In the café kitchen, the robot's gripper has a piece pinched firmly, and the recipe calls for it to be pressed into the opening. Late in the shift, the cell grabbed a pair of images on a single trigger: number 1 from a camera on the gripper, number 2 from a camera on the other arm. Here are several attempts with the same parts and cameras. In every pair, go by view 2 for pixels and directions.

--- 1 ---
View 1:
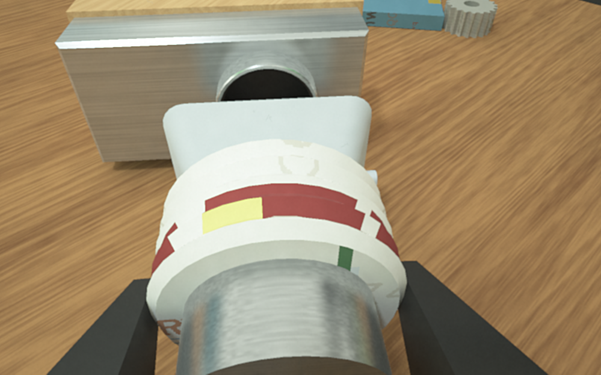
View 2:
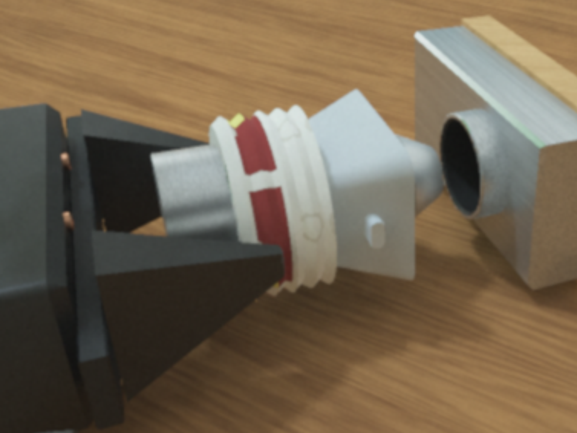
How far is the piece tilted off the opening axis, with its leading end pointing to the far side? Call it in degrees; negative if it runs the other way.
0

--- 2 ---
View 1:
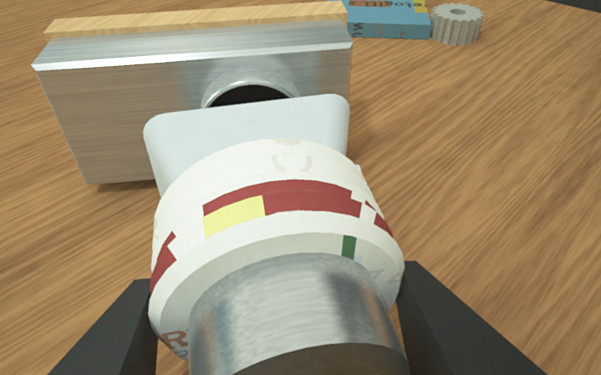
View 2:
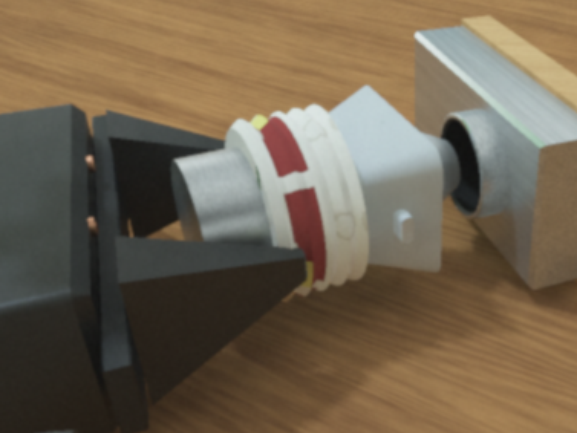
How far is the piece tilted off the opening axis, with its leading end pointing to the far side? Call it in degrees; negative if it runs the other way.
5

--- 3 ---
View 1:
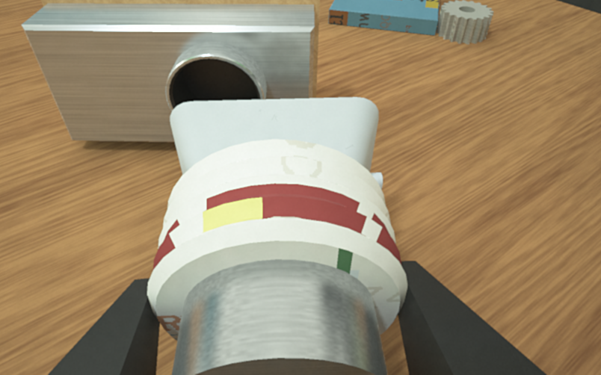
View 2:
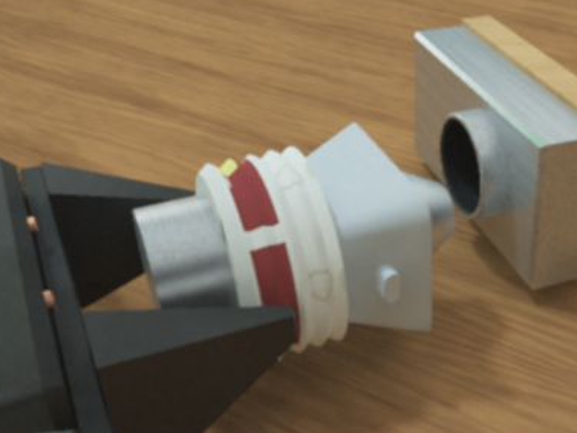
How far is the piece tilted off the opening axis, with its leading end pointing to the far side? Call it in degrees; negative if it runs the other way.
3
